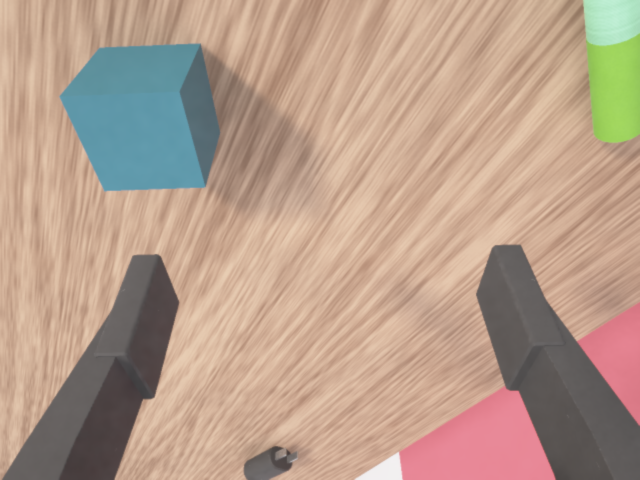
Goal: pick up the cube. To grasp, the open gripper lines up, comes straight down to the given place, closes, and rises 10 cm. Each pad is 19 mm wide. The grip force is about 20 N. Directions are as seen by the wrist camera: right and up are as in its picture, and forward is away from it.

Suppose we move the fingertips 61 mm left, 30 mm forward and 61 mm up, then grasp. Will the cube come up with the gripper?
Yes.

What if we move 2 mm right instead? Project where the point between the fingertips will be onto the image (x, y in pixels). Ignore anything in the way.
(334, 275)

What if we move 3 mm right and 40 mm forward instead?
(333, 267)
